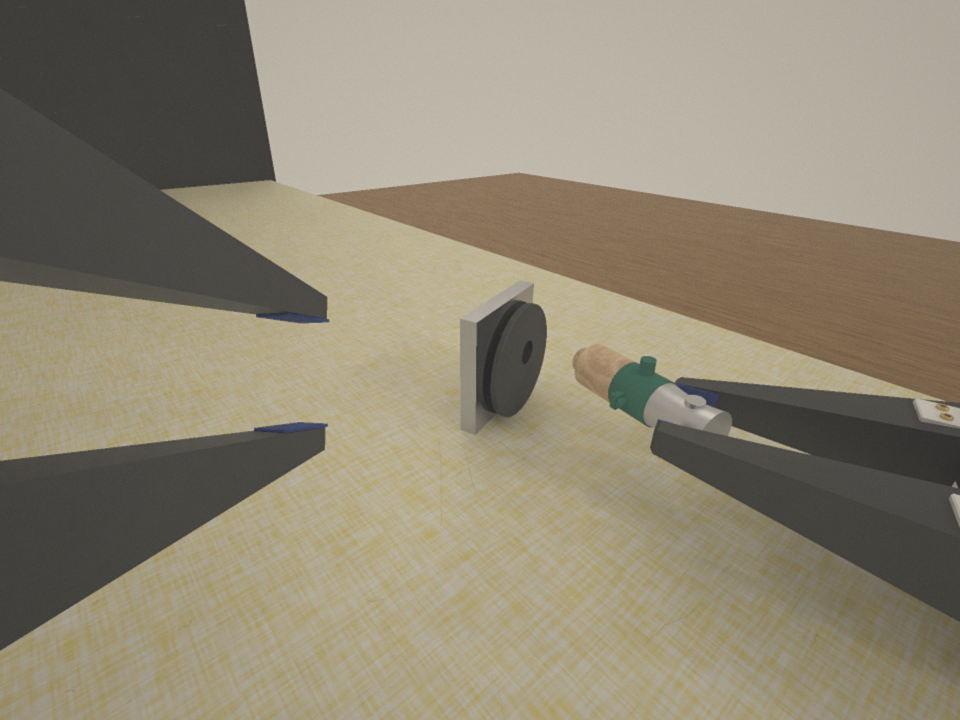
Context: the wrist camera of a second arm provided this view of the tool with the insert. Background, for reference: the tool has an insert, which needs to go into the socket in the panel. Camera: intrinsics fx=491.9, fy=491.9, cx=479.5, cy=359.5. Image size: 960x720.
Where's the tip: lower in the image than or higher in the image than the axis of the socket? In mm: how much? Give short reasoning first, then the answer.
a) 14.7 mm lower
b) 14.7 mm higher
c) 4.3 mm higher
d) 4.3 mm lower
Tip at (581, 358), socket at (527, 352)
Gap along the axis ≈ 33.6 mm
Pushed straight in, it lands at (527, 345)
Its miss has a component of 7.2 px up in the image
Scale that way ≈ 1.67 px/mm
Offset = 7.2 / 1.67 = 4.3 mm
=> c
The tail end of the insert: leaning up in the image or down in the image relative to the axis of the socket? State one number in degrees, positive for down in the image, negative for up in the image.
+12
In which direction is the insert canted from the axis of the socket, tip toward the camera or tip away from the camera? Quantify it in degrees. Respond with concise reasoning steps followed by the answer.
If it were straight, the insert would be seen about 75° from end-on
It's seen about 49° from end-on
Its tail end leans 75 - 49 = 26° toward the camera, so its tip points away from the camera
=> Away, 26°
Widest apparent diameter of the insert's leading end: 25 px
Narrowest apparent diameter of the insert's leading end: 16 px
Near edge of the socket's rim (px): (523, 351)
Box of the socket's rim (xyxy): [522, 340, 532, 364]
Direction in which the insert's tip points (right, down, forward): [-0.51, -0.39, 0.77]
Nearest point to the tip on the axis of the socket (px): (581, 366)
